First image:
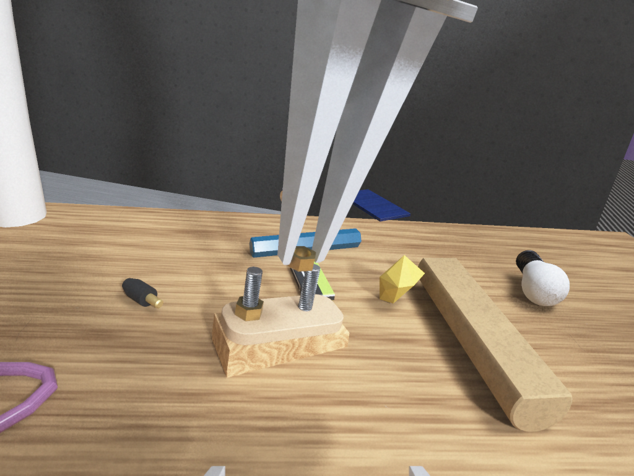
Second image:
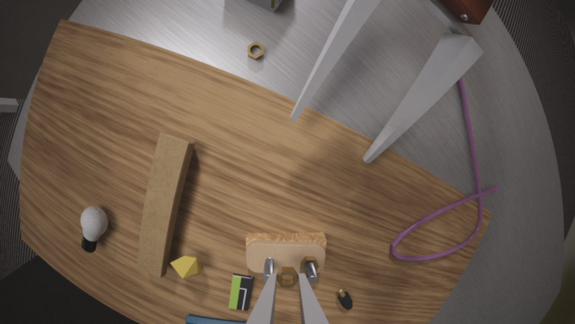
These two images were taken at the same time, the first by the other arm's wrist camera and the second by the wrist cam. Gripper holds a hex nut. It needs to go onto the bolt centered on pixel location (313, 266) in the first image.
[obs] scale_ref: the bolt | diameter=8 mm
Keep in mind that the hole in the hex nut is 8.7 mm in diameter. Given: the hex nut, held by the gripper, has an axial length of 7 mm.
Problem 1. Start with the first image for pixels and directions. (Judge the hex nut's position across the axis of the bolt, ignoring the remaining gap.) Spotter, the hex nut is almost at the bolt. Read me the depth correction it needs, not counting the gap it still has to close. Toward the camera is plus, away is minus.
-16 mm
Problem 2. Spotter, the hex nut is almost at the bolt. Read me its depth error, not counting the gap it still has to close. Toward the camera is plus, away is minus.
+16 mm
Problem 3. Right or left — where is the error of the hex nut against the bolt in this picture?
Left
